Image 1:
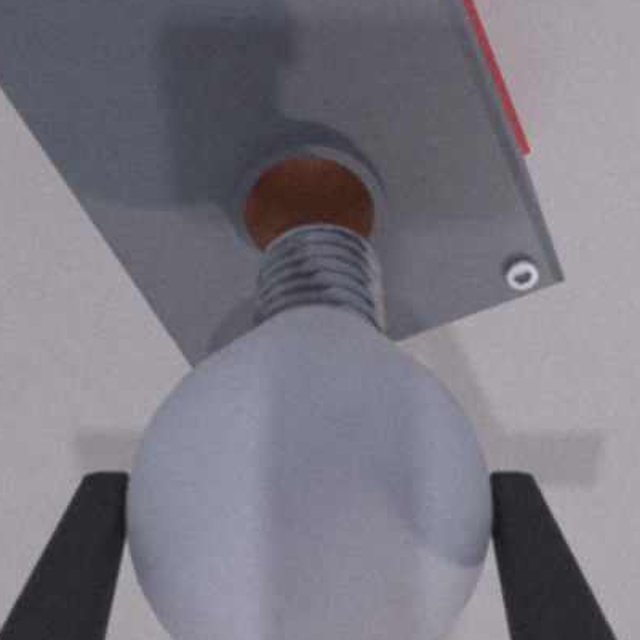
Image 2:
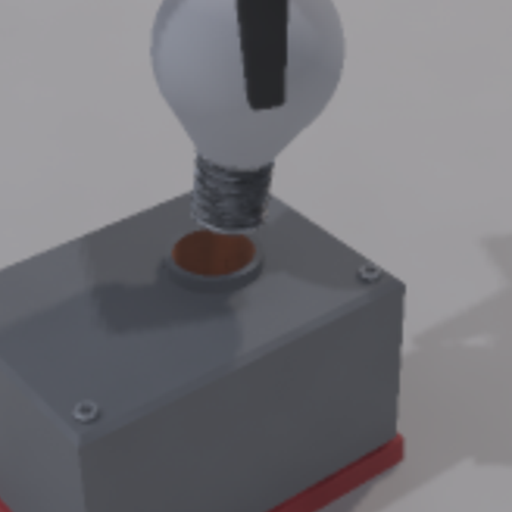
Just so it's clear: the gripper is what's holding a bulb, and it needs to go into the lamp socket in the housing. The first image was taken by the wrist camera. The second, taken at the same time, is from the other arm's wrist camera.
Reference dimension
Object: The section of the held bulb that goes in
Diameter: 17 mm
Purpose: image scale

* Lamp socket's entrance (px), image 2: x=213, y=251
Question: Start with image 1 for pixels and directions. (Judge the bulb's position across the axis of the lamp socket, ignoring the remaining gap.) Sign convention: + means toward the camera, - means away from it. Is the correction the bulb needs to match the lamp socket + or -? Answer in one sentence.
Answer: The correction is +.
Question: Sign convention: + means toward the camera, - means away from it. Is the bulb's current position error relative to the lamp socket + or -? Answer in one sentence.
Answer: The error is -.
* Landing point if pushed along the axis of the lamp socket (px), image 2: x=229, y=245
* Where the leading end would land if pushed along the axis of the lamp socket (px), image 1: x=321, y=239
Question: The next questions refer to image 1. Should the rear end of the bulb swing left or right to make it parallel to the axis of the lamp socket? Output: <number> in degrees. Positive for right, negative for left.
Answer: +1
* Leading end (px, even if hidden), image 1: x=320, y=269
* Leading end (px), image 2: x=228, y=215
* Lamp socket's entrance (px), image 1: x=309, y=215
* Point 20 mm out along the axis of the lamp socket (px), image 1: x=307, y=297
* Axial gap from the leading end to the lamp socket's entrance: 7.8 mm
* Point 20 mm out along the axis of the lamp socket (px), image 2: x=210, y=172
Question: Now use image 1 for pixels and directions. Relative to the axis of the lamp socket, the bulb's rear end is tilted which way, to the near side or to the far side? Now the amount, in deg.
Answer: 7 deg to the far side
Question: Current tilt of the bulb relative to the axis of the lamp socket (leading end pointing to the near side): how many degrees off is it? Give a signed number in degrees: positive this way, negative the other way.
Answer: +7
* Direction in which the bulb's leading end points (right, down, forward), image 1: [-0.01, -0.66, 0.76]
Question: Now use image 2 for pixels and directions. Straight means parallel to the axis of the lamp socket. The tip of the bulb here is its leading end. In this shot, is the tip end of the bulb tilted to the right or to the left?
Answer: It's tilted to the left.
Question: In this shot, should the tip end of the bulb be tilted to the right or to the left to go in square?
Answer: It should be tilted to the right.
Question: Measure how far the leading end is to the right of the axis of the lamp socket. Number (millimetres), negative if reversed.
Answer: +3.5
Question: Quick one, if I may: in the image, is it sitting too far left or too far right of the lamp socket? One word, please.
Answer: right
